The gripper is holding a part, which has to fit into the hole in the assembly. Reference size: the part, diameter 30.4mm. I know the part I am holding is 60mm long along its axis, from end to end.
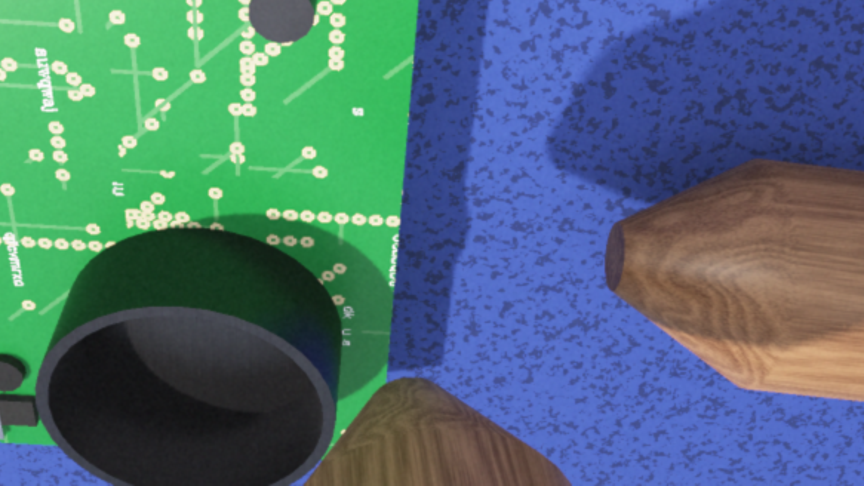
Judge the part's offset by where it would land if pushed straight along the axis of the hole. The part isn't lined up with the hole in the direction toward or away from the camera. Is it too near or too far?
Too near
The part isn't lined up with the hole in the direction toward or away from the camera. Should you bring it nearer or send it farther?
Farther
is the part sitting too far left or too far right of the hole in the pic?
too far right
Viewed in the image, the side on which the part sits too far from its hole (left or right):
Right
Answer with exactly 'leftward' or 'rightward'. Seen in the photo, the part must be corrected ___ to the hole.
leftward
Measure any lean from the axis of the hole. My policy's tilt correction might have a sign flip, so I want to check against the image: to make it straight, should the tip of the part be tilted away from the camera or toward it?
The tip should be tilted toward the camera.
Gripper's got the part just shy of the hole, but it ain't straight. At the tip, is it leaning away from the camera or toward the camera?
Away
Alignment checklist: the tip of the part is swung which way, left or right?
left
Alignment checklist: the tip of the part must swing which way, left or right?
right
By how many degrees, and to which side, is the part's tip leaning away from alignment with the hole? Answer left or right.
6.3 degrees, left
